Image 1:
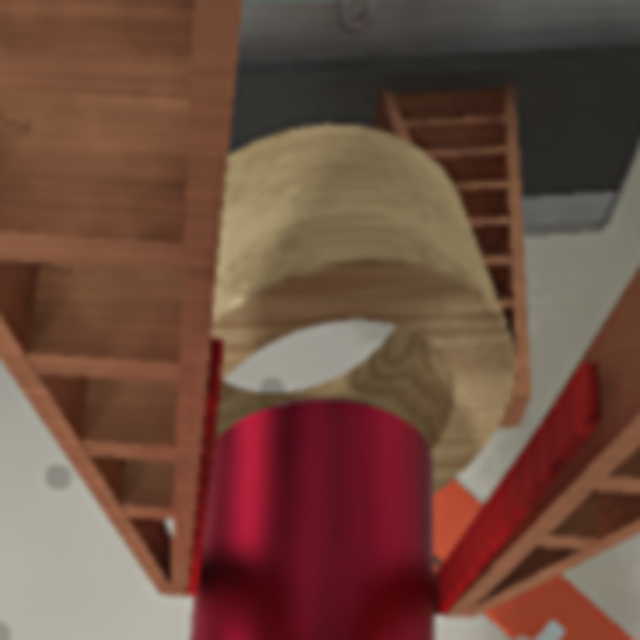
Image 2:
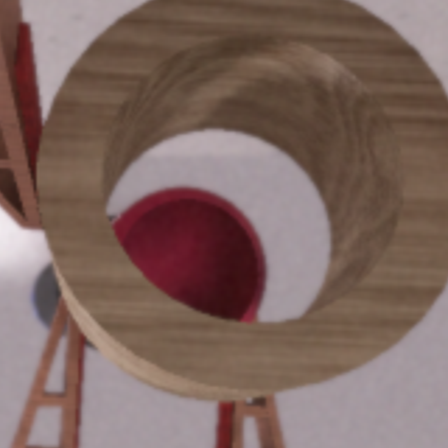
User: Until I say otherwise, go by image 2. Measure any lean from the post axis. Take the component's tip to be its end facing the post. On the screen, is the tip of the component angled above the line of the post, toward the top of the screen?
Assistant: No

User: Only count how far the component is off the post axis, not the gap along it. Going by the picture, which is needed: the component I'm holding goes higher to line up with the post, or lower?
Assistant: lower

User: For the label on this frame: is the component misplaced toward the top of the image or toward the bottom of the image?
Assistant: Top

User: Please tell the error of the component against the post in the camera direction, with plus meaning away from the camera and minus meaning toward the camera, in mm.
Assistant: +3 mm

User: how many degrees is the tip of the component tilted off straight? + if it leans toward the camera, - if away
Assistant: -5°
